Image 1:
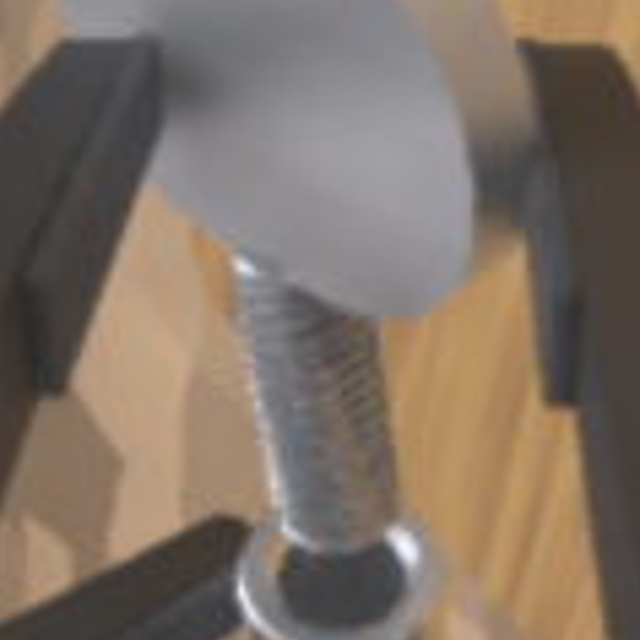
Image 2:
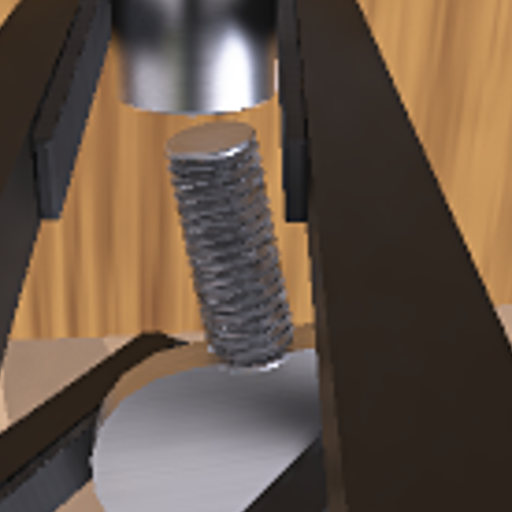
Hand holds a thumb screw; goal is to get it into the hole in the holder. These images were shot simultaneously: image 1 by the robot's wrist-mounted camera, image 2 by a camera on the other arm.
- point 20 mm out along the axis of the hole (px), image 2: (200, 275)
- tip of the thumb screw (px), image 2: (209, 137)
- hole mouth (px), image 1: (341, 569)
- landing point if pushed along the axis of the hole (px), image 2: (208, 90)
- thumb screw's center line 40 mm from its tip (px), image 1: (270, 59)
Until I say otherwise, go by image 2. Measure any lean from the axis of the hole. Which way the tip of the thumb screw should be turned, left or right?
It should be turned to the right.
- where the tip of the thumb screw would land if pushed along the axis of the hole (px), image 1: (343, 549)
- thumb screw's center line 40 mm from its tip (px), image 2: (275, 450)
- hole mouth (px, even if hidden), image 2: (195, 94)
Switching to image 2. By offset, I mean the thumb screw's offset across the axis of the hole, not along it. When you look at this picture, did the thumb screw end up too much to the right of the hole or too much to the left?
right
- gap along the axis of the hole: 5.0 mm
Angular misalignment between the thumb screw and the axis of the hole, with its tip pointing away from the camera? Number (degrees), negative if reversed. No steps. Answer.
-3
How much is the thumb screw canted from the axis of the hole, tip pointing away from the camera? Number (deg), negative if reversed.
-3
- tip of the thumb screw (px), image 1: (340, 511)
